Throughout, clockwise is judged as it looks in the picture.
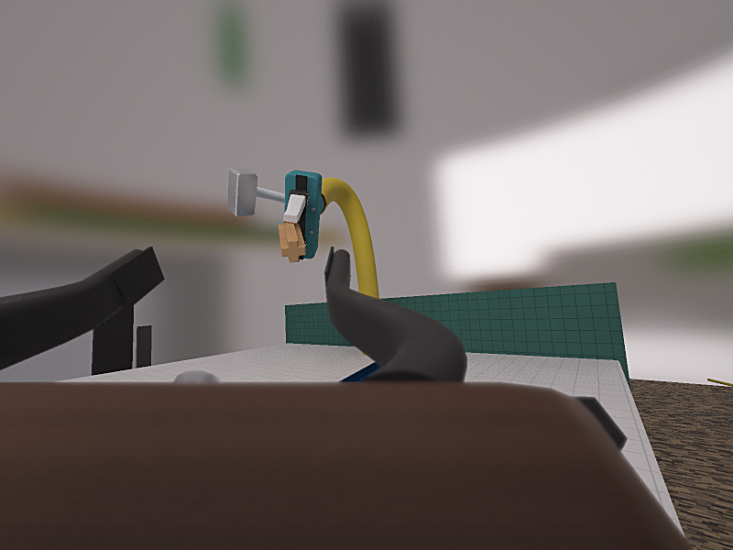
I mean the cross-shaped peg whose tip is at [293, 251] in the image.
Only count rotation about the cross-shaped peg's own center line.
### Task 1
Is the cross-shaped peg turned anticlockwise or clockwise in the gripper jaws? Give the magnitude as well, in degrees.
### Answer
anticlockwise, 6°
